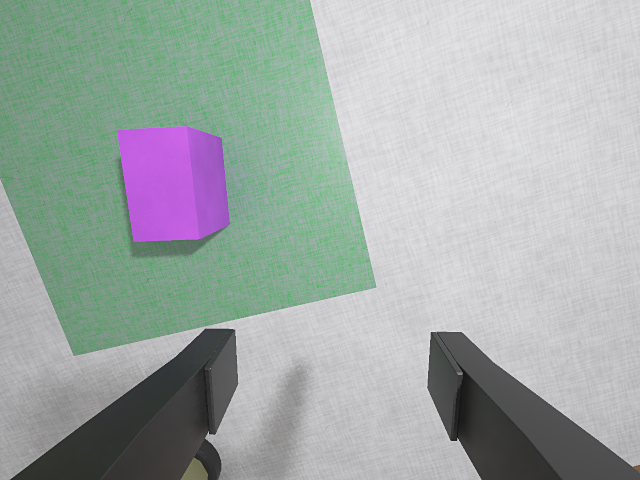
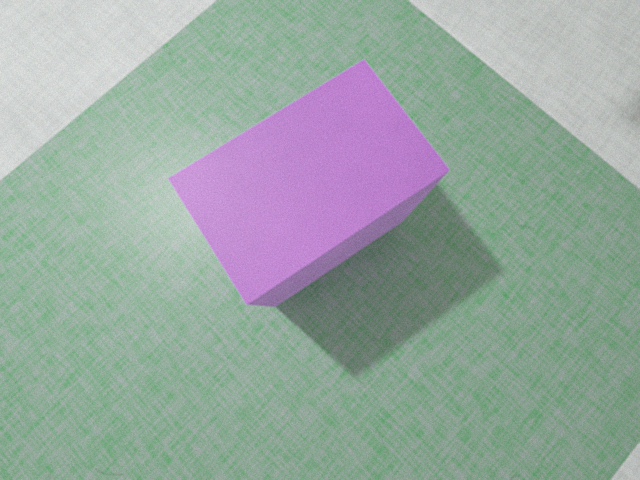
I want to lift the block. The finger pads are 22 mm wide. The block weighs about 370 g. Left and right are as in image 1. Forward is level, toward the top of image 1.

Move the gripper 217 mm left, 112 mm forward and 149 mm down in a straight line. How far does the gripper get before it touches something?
All the way
